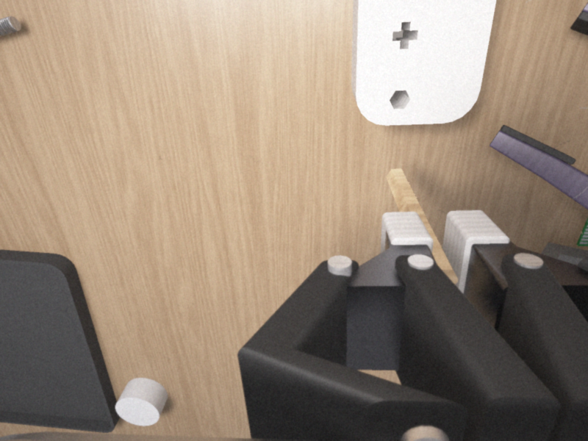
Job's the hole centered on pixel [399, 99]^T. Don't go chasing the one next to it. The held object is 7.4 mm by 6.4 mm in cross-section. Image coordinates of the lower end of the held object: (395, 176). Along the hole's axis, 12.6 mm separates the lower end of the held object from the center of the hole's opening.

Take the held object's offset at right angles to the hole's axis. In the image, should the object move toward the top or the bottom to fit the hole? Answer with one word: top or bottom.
top
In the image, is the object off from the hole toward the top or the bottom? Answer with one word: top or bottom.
bottom
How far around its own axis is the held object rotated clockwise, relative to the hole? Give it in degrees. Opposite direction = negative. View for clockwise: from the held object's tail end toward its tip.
-0.5
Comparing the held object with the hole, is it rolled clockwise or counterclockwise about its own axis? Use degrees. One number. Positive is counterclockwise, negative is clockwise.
0.5
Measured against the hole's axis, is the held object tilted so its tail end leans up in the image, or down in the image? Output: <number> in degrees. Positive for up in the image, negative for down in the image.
-1.4
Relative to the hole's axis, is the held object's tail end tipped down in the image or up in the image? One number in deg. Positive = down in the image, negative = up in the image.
1.4
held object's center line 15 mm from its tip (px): (403, 193)
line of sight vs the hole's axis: 15.0°
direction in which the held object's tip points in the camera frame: [0.07, -0.49, 0.87]
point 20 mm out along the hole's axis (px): (410, 111)
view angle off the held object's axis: 25.5°
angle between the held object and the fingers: 4.3°
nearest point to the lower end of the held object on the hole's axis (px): (406, 106)
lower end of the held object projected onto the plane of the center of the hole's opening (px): (390, 165)
